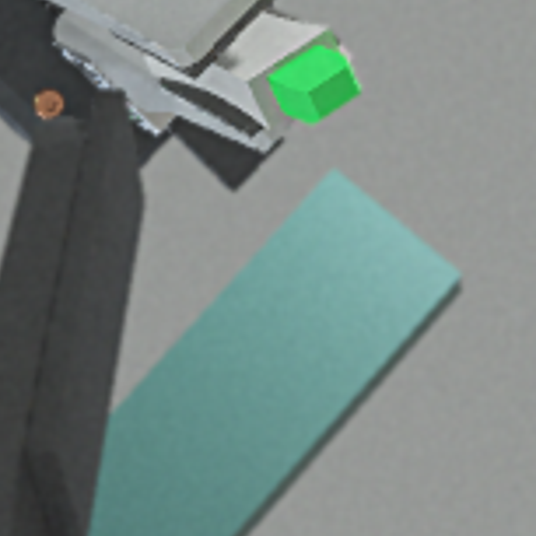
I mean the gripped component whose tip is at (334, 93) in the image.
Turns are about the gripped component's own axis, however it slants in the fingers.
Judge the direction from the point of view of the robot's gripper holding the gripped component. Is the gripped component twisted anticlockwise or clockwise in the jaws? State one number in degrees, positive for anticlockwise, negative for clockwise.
16
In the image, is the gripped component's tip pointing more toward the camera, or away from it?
toward
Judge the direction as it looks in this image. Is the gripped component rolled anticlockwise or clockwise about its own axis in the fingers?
clockwise
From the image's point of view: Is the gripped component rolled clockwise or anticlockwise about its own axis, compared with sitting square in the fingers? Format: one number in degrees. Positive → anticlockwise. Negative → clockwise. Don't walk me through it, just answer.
-16
